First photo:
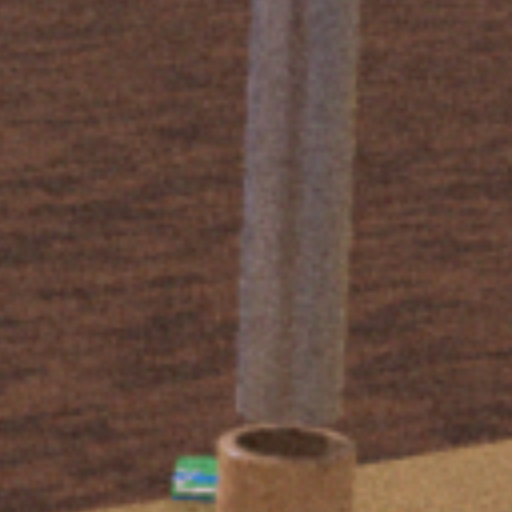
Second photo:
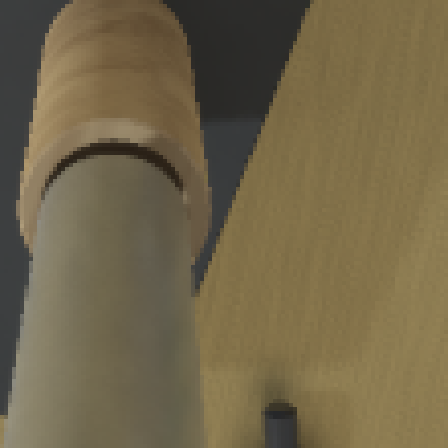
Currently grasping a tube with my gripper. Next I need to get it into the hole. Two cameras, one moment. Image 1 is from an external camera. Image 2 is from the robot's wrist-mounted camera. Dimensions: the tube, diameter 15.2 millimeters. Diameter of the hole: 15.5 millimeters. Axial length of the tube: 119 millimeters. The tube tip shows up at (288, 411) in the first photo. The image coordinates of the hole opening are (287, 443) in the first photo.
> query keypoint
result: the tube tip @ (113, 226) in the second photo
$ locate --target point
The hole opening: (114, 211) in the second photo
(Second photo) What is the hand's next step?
It's lined up and straight, so guide it straight in.
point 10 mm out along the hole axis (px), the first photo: (291, 375)
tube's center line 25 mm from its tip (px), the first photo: (295, 241)
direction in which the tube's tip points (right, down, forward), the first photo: [-0.03, 0.99, 0.16]
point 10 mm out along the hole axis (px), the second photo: (114, 244)
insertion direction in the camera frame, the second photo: [0.06, -0.21, 0.97]
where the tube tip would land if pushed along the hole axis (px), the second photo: (113, 211)
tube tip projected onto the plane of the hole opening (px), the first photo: (287, 442)
